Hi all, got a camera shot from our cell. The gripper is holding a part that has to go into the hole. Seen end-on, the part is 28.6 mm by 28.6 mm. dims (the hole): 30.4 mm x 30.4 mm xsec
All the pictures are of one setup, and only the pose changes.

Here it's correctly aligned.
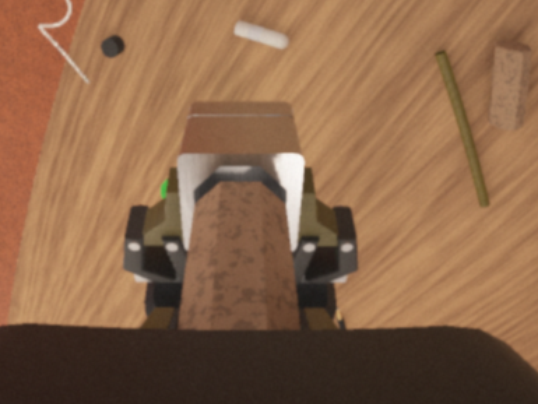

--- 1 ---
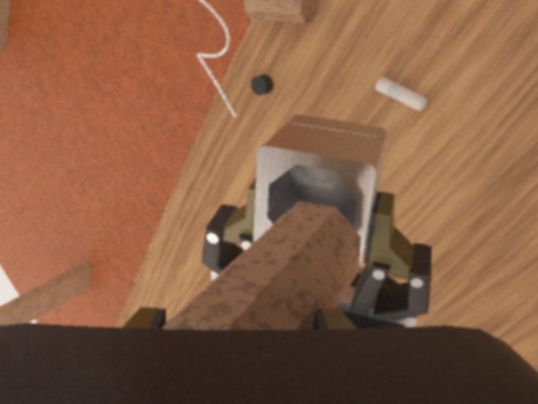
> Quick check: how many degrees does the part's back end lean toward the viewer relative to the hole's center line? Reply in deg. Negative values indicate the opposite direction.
-3.1
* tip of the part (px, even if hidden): (319, 243)
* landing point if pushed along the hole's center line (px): (326, 227)
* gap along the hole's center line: 11.7 mm

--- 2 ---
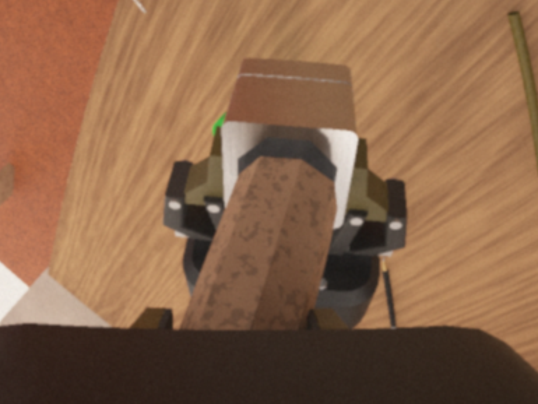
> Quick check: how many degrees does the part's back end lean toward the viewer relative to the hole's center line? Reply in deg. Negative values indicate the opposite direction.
-10.5
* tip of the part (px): (289, 189)
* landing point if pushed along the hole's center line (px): (290, 172)
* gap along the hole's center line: 7.6 mm

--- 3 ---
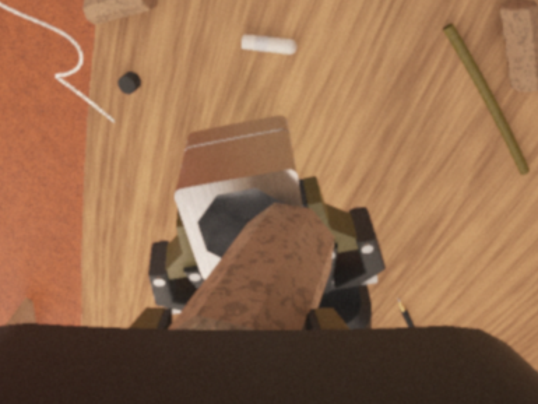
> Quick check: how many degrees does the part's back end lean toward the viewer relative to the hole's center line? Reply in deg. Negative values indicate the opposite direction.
+12.1
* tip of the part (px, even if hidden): (290, 244)
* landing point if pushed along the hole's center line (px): (289, 234)
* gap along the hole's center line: 5.1 mm

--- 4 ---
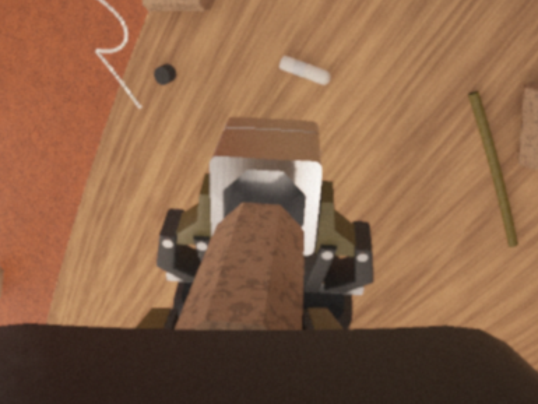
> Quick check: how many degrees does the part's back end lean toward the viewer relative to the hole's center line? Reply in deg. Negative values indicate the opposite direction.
+6.9
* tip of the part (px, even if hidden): (260, 242)
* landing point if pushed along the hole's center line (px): (265, 209)
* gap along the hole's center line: 21.9 mm

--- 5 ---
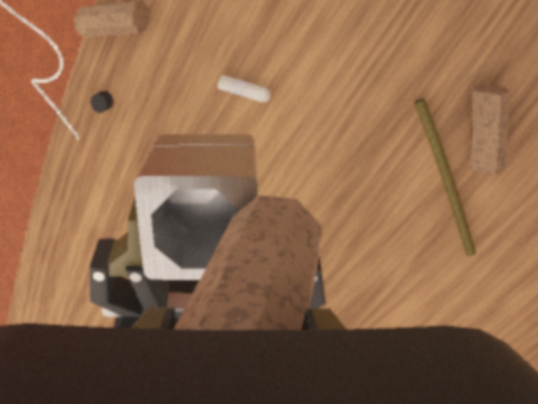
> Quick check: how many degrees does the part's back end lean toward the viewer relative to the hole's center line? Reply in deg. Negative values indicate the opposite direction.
-0.8
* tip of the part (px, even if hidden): (277, 234)
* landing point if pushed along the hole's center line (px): (276, 229)
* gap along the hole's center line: 3.4 mm

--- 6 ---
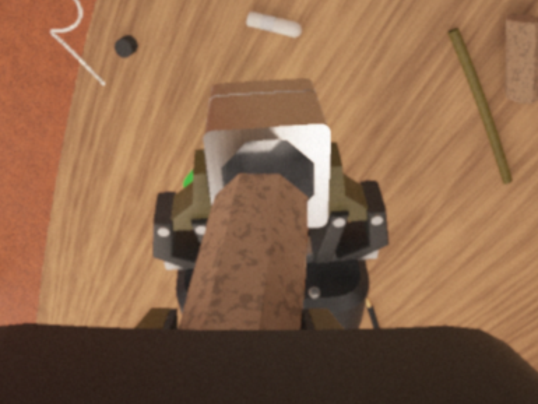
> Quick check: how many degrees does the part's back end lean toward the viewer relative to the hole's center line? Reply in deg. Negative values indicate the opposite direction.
-4.6
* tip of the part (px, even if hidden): (262, 208)
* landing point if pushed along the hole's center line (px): (261, 189)
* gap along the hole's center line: 11.1 mm

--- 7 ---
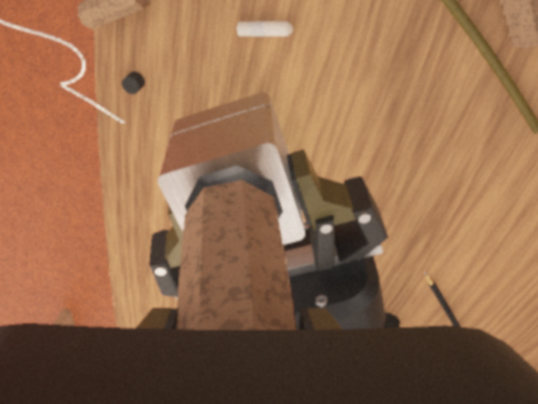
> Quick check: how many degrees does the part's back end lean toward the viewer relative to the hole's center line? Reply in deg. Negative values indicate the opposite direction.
+0.8
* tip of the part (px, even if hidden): (232, 219)
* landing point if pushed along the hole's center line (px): (233, 208)
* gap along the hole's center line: 5.8 mm
